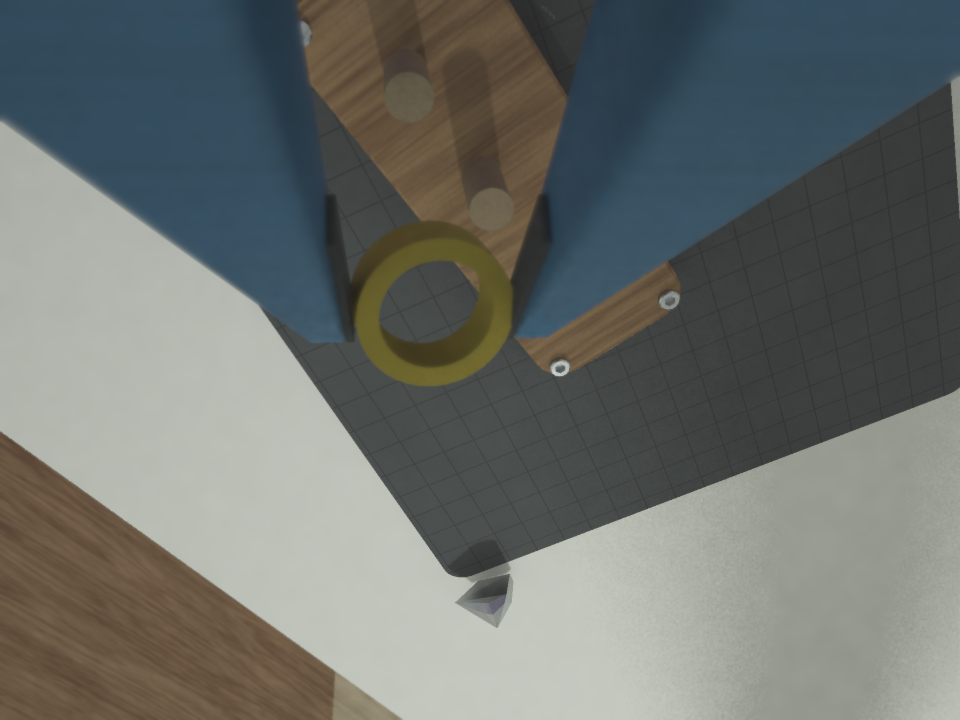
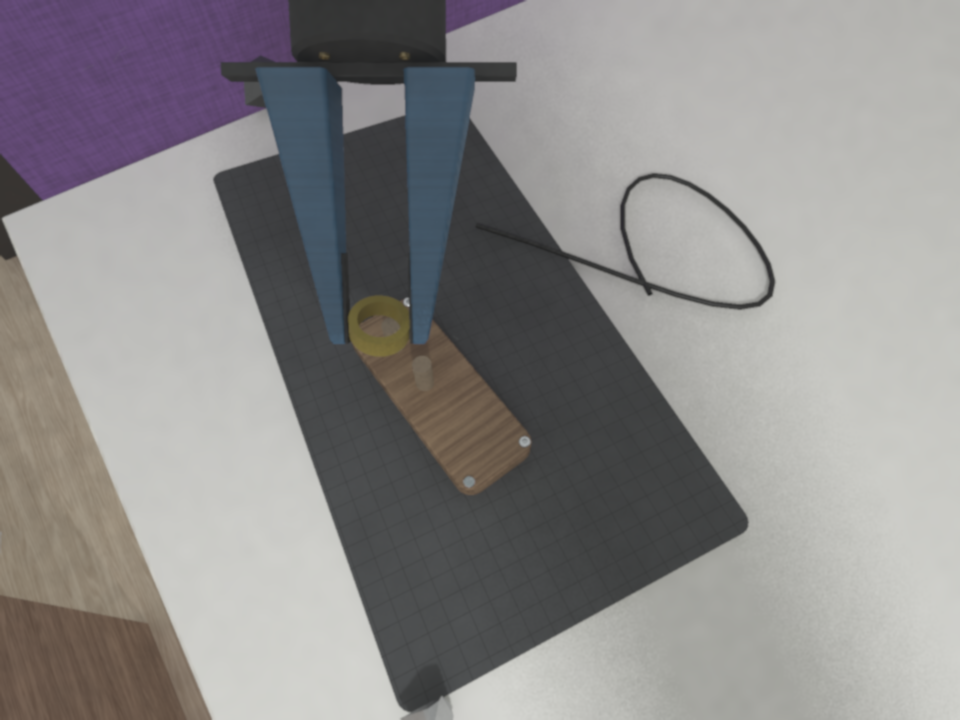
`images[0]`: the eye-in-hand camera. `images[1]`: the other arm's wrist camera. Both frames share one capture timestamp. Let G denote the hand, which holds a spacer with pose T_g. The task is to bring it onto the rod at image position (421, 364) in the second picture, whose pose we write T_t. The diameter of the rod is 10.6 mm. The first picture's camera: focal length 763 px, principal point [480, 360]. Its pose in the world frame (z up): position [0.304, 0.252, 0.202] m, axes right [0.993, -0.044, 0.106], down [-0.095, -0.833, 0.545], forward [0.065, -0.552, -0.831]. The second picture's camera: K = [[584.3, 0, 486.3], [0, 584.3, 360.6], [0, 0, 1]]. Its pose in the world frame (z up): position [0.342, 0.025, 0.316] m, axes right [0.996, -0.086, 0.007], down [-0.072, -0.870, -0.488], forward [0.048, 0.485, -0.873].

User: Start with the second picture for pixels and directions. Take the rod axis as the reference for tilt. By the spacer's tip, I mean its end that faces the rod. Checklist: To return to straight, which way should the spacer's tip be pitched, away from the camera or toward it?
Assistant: The tip should be pitched 3° away from the camera.
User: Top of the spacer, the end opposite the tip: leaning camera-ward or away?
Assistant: Away
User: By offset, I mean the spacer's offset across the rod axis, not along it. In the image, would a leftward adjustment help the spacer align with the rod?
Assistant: No
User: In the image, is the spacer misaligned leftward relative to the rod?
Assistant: Yes
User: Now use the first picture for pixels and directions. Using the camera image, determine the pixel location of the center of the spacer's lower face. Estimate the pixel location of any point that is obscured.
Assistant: [425, 293]
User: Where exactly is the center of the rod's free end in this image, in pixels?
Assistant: [491, 209]
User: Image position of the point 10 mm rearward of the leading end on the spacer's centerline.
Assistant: [436, 314]
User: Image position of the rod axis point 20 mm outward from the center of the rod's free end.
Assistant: [502, 245]
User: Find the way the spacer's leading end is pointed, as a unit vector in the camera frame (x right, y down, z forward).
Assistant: [-0.26, -0.46, 0.85]
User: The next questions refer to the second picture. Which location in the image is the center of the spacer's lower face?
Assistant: [379, 332]
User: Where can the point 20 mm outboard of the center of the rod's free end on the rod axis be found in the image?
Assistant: [418, 345]
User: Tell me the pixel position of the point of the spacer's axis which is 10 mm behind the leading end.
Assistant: [380, 319]
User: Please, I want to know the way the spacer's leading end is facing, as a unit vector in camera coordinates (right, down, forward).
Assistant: [-0.16, 0.56, 0.82]
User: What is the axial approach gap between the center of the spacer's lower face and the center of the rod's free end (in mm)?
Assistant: 36.8 mm
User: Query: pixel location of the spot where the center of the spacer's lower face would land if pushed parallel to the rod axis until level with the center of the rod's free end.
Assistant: [390, 367]
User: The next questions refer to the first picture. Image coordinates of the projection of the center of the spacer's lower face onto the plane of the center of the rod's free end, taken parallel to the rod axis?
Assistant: [418, 219]
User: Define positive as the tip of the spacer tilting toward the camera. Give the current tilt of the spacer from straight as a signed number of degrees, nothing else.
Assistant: -3
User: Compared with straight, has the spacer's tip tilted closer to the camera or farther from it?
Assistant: Farther from the camera.
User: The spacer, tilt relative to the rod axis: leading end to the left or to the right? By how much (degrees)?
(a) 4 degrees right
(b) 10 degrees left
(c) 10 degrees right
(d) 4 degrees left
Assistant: b
